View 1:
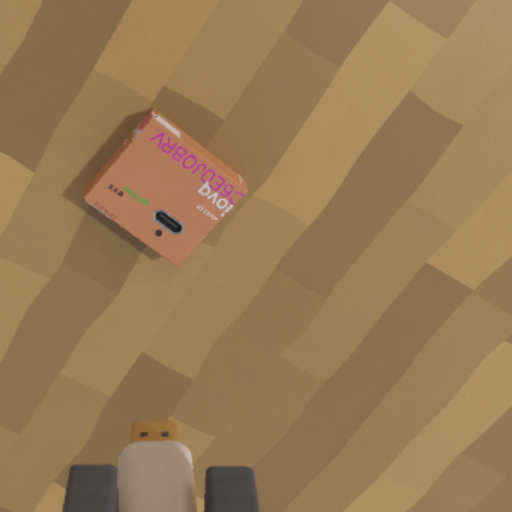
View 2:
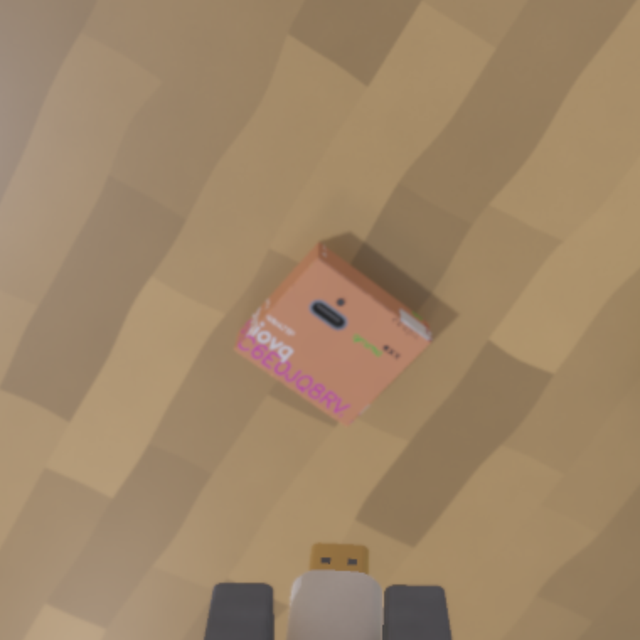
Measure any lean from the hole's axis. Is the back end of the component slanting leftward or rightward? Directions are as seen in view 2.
It slants leftward.
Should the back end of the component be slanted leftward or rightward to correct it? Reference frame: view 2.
It should be slanted rightward.
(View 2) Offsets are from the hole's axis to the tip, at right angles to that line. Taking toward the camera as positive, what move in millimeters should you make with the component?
-3.3 mm
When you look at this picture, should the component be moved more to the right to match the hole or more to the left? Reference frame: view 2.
left
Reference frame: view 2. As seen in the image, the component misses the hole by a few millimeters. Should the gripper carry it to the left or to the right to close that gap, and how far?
To the left, 2.5 mm
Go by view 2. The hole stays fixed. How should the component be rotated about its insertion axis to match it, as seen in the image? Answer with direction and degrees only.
clockwise 39 degrees
